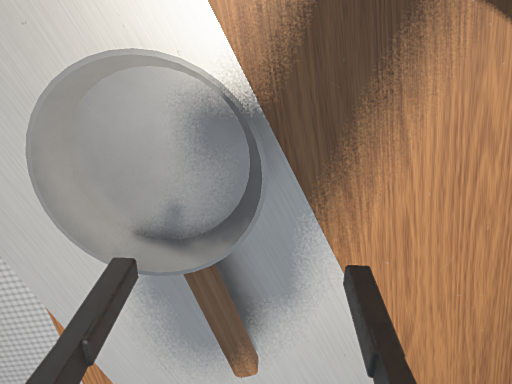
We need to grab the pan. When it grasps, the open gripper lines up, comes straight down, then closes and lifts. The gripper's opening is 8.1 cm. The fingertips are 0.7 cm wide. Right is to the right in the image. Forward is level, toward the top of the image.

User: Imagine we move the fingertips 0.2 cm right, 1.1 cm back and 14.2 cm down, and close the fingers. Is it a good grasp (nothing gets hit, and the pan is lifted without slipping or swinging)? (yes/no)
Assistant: no

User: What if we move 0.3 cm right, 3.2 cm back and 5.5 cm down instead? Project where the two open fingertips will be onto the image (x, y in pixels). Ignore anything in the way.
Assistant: (180, 258) and (326, 263)

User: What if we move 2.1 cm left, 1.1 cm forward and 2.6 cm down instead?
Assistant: (105, 213) and (287, 218)

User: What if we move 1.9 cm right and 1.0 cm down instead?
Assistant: (189, 255) and (385, 261)

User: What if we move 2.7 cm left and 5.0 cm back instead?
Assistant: (92, 359) and (273, 366)

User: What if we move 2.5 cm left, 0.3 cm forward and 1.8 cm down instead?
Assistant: (94, 238) and (279, 243)

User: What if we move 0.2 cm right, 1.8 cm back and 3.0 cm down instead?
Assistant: (165, 262) and (333, 267)

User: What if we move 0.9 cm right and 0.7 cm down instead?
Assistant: (164, 259) and (363, 265)
